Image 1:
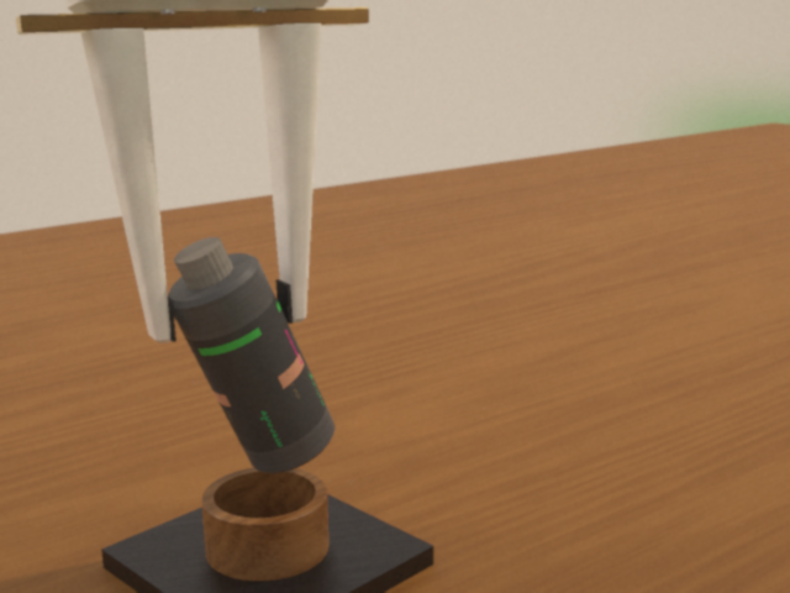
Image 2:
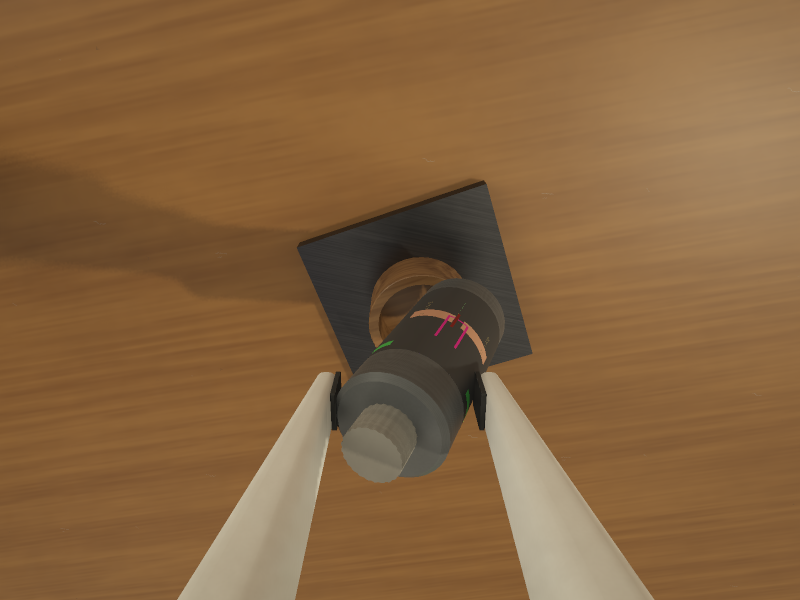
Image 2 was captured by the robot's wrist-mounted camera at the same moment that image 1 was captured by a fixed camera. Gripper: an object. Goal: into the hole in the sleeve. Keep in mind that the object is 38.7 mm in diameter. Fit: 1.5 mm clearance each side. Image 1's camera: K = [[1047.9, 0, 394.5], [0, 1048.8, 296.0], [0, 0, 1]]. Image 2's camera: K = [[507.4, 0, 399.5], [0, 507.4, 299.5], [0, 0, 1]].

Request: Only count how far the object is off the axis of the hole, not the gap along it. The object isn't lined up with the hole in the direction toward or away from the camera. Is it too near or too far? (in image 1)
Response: Too far
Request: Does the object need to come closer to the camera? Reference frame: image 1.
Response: Yes.
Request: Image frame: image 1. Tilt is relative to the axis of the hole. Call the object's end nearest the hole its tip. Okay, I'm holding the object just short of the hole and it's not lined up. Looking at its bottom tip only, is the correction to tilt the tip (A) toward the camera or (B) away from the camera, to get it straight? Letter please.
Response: A
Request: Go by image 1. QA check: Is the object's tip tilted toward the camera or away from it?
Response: The tip is tilted 8° away from the camera.
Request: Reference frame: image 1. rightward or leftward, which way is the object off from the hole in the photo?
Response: rightward
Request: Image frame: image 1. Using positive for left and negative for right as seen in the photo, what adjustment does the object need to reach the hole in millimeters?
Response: +12.9 mm
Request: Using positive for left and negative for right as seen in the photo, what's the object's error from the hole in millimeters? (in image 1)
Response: -12.9 mm
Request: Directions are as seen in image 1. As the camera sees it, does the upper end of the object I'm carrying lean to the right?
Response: No
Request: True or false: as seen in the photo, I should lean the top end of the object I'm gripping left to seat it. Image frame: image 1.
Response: False
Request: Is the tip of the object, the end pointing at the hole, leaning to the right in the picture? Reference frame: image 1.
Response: Yes
